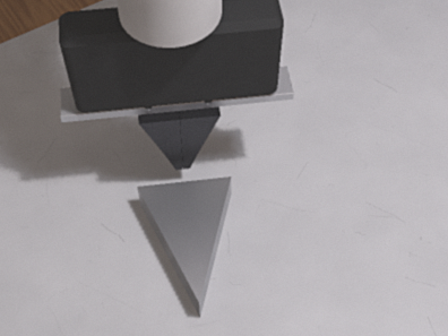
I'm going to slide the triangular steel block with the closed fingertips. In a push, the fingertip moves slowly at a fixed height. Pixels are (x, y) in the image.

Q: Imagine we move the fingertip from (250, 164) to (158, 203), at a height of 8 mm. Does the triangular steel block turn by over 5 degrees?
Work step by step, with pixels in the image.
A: In the image, it goes mostly left.
The center of mass is at (189, 227).
The push's line passes above the center of mass.
Pushing left, above the center of mass, turns it counterclockwise.
Answer: Yes
